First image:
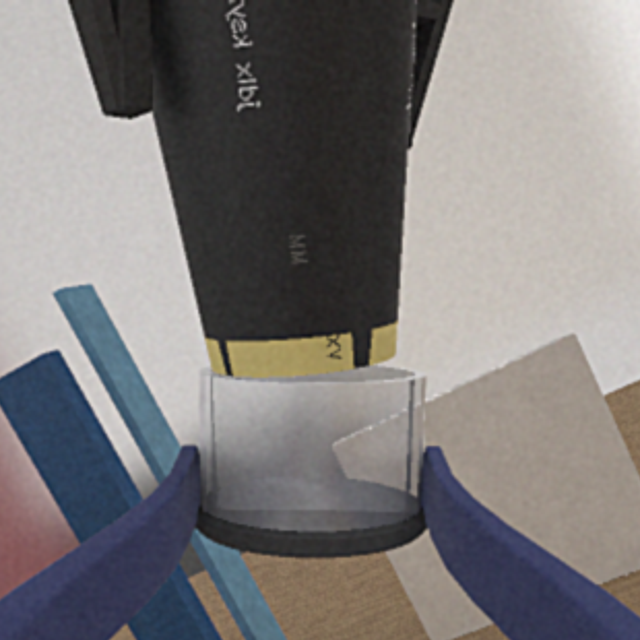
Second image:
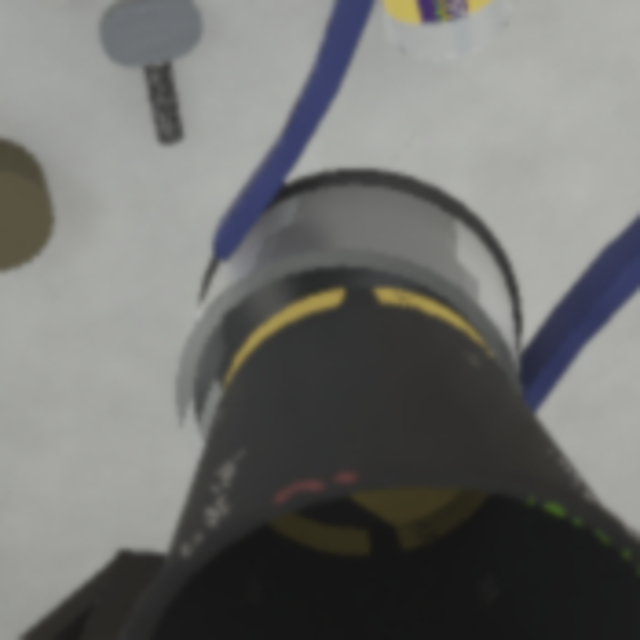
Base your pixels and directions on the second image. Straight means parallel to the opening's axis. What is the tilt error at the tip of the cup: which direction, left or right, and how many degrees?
Left, 7°
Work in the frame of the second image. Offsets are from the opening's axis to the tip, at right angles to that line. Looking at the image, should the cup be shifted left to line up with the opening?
Yes
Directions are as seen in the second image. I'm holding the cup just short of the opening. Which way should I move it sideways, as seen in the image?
Left.
